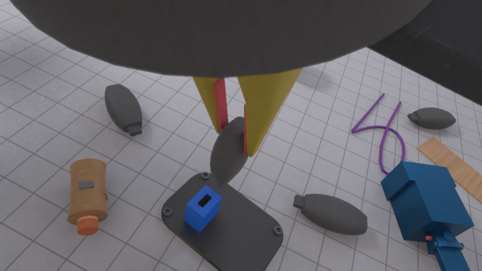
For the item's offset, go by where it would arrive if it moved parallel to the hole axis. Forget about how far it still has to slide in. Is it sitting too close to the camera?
No
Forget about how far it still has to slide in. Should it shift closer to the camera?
Yes
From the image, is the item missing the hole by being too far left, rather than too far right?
No
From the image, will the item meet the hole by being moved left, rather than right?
Yes
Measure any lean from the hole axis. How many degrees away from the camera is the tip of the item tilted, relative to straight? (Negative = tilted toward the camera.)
-2°
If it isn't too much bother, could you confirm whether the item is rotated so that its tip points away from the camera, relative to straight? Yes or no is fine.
No
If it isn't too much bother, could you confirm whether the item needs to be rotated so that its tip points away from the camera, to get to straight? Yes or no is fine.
Yes
